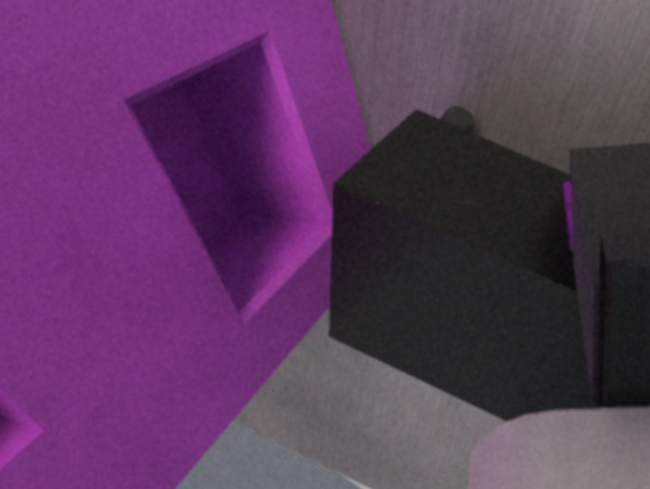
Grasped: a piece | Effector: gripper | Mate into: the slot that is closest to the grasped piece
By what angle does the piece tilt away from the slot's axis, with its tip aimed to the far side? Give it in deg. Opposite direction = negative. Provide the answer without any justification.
-12

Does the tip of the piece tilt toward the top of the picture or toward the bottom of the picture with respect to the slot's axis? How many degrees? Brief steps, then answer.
Tip at [370, 226]
50 mm back along its center line: [557, 311]
If it were straight, that would be at [569, 254]
The difference has a component of 62.3 px toward the bottom of the picture
At about 4.4 px/mm, that's 62.3 / 4.4 = 14.2 mm
Its tail end leans asin(14.2 / 50) = 16° that way, so its tip points toward the top of the picture
Answer: 16° up

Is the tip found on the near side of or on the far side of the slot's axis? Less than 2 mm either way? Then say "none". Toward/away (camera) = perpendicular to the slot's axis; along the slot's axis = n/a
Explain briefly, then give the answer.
Tip at [370, 226], slot at [256, 180]
Gap along the axis ≈ 23.1 mm
Pushed straight in, it lands at [294, 216]
Its miss has a component of 40.7 px to the far side
Scale that way ≈ 2.92 px/mm
Offset = 40.7 / 2.92 = 13.9 mm
Answer: far side

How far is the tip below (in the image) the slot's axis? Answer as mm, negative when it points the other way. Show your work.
Tip at [370, 226], slot at [256, 180]
Gap along the axis ≈ 23.1 mm
Pushed straight in, it lands at [294, 216]
Its miss has a component of 31.2 px toward the bottom of the picture
Scale that way ≈ 4.07 px/mm
Offset = 31.2 / 4.07 = 7.7 mm
Answer: 7.7
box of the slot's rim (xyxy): [138, 42, 331, 312]
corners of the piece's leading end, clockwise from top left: [333, 182], [416, 108], [394, 255], [328, 336]
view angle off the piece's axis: 71°
